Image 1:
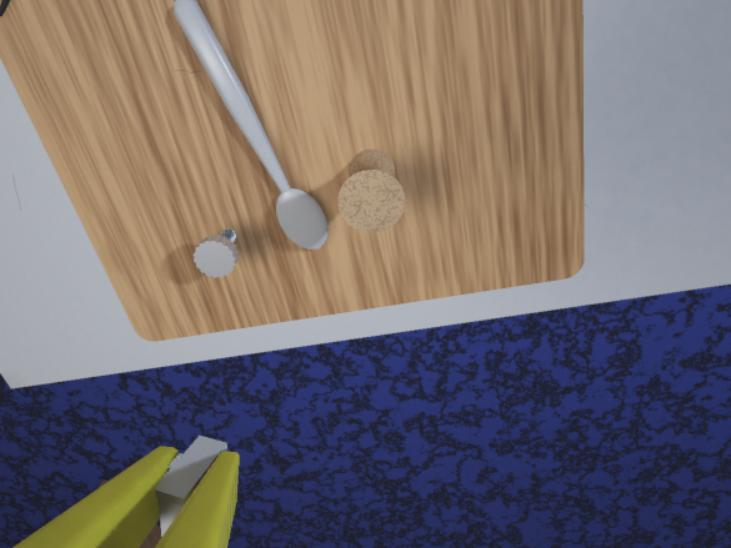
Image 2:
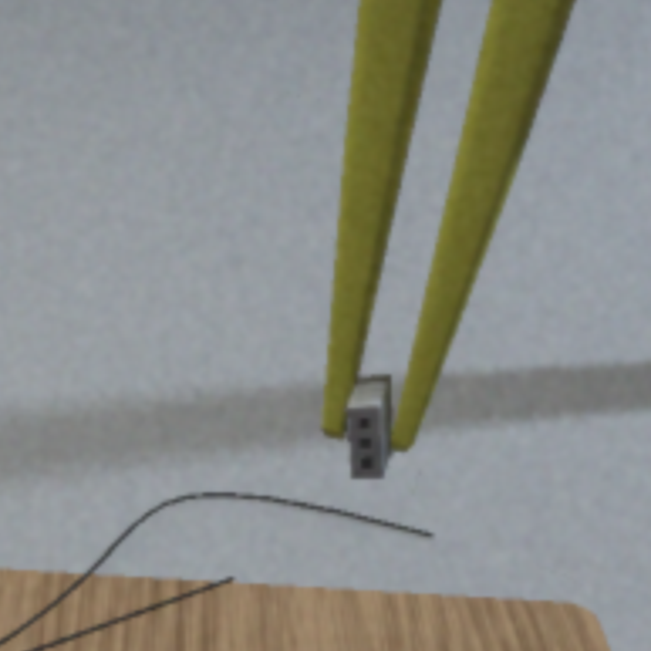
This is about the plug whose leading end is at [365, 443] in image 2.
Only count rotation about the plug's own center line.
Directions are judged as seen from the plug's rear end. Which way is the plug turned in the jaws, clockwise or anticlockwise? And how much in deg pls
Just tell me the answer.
Clockwise, 14°
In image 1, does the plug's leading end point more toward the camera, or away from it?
Away
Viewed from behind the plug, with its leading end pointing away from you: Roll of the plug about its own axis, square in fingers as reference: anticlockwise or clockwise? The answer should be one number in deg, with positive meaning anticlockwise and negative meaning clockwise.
-14
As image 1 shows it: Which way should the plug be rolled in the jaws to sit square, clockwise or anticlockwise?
Anticlockwise
